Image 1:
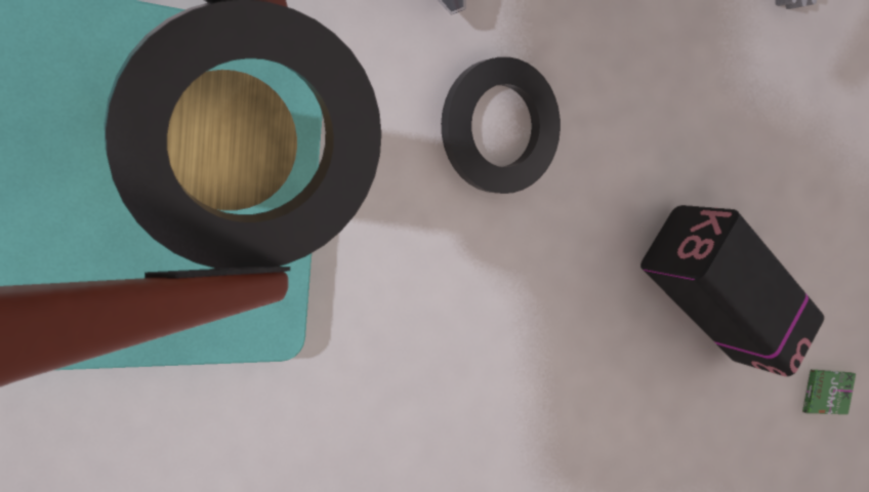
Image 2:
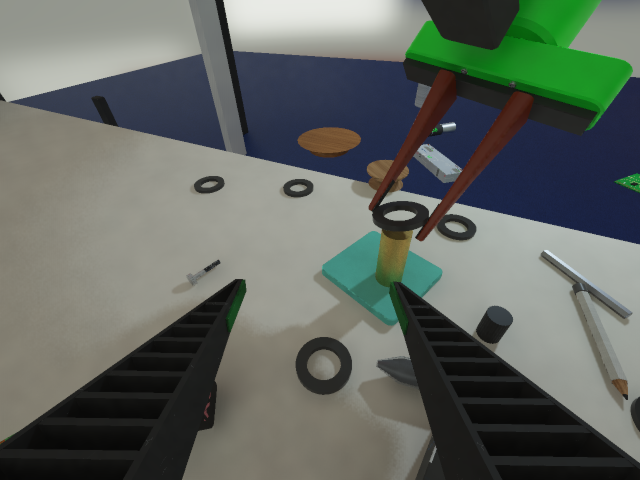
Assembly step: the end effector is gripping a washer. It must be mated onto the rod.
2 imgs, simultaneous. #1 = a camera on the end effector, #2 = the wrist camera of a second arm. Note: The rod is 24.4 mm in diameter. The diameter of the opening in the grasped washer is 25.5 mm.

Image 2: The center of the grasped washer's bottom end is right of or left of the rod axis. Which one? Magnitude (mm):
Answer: right, 0.3 mm

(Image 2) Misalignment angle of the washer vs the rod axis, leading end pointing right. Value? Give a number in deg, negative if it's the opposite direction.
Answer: 9.8

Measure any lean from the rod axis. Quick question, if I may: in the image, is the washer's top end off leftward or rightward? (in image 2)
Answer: It is off 9.8° leftward.

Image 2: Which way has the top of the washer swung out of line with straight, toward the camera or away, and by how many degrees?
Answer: Away from the camera, 7.4°

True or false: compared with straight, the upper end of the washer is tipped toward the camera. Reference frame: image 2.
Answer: False

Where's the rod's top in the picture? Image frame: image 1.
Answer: (229, 141)

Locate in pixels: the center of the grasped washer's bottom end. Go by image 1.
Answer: (248, 137)

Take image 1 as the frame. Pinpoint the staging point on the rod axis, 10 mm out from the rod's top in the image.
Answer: (244, 140)

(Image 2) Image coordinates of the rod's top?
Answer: (397, 230)

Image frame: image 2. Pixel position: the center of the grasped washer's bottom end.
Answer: (400, 218)

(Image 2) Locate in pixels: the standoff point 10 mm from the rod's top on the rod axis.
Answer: (399, 220)

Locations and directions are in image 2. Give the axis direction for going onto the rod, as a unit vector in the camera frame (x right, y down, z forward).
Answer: [0.03, 0.75, 0.66]

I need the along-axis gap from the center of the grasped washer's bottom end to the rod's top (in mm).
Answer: 12.4 mm

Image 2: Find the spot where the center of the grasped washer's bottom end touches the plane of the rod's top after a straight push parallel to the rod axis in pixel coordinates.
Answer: (397, 230)

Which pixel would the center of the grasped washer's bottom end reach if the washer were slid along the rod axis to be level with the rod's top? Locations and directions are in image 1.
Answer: (229, 139)
